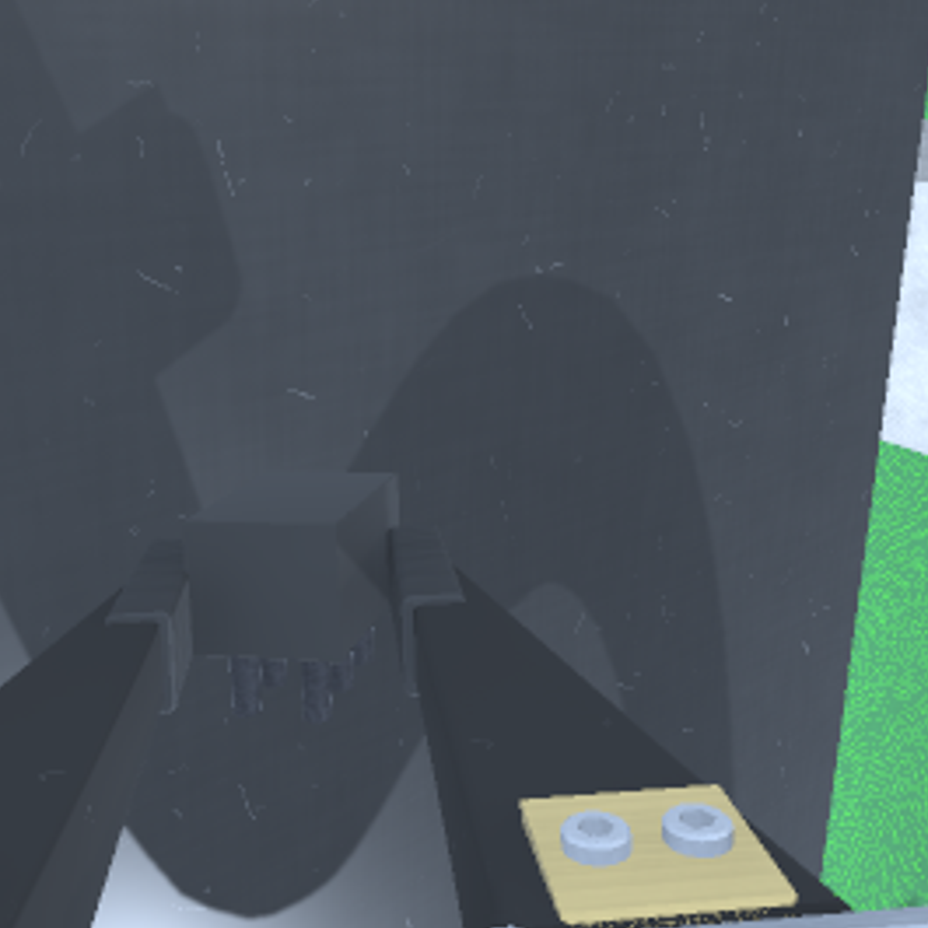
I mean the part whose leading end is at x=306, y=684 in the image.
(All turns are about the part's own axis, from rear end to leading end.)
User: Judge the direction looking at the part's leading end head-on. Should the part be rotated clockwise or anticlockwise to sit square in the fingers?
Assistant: Clockwise
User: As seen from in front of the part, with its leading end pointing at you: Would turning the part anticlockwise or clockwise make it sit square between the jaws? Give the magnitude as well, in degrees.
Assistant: Clockwise, 18 deg
